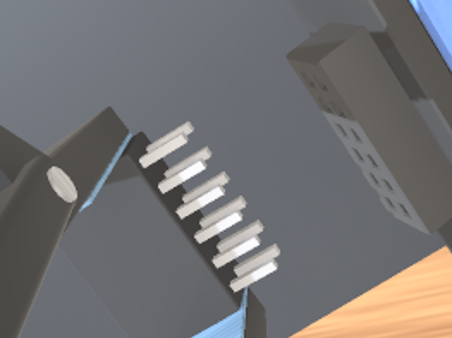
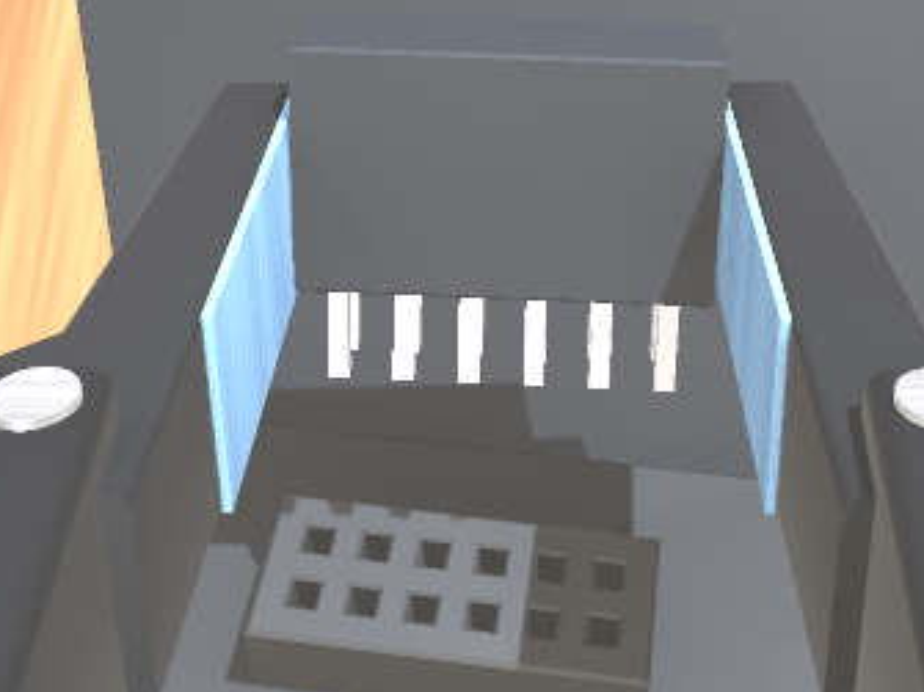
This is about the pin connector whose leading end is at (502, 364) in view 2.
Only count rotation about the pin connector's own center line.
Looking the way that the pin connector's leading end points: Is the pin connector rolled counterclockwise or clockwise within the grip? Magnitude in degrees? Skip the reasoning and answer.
1° clockwise
